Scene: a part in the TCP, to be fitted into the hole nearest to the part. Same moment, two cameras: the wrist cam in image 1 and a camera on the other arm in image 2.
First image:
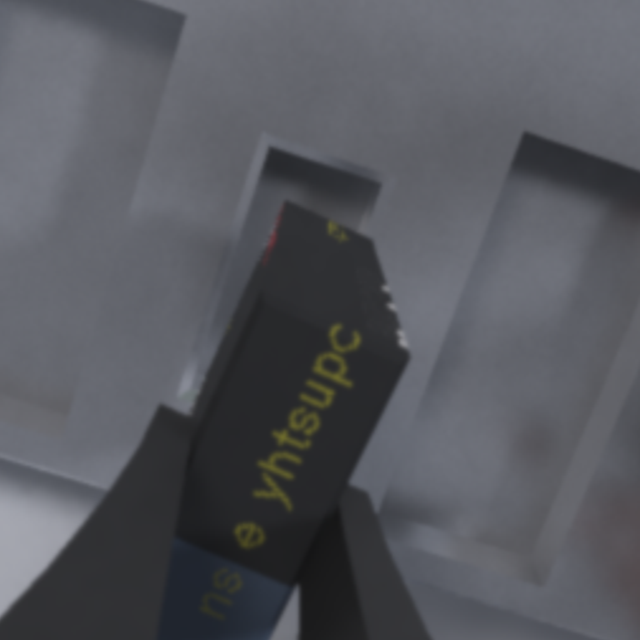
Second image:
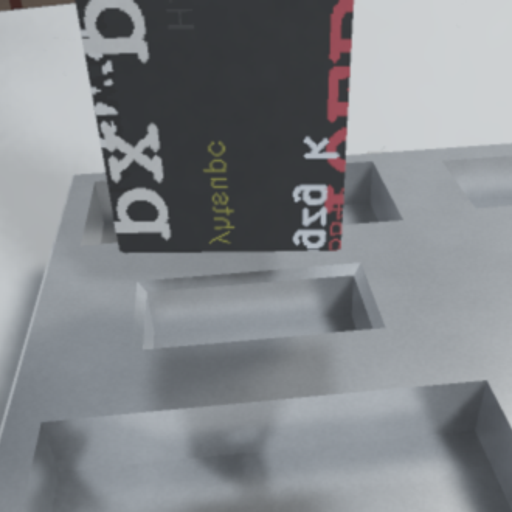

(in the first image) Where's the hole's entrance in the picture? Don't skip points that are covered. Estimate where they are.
(284, 290)
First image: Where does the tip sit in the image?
(276, 331)
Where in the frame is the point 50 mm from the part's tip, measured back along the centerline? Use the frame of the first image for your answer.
(262, 413)
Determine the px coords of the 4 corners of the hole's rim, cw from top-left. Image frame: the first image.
(268, 146), (383, 184), (298, 425), (189, 391)
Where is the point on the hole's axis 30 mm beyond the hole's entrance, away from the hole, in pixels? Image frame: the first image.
(284, 330)
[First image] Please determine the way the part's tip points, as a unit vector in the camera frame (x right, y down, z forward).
[0.03, -0.24, 0.97]
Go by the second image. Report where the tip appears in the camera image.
(232, 235)
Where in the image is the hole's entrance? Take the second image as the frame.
(254, 303)
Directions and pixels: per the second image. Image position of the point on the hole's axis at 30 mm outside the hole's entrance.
(246, 174)
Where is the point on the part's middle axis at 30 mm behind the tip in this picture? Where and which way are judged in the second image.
(223, 80)
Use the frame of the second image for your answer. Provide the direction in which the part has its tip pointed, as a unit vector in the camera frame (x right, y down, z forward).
[0.01, 0.78, 0.63]
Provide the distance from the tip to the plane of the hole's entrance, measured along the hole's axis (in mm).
17.1 mm
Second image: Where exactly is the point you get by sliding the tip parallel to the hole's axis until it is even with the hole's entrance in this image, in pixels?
(238, 304)
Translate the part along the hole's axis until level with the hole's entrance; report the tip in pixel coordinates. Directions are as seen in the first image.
(276, 308)
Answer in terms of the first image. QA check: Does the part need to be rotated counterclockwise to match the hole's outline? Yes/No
Yes
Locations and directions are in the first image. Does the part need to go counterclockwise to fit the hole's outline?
Yes
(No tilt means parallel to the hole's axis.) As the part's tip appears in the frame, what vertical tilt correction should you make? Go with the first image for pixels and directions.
Tip tilted up
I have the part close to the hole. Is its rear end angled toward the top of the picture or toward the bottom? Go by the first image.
Top
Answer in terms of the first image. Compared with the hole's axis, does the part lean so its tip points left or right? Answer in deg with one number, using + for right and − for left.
+2
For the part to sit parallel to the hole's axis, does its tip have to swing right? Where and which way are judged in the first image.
No
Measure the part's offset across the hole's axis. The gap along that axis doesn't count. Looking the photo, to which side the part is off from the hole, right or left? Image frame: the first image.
Left
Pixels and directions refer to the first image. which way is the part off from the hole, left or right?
left
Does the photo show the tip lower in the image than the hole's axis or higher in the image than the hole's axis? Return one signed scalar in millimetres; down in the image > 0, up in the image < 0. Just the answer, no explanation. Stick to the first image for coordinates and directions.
+3.4
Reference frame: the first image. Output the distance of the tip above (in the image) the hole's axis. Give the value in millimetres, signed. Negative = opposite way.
-3.4
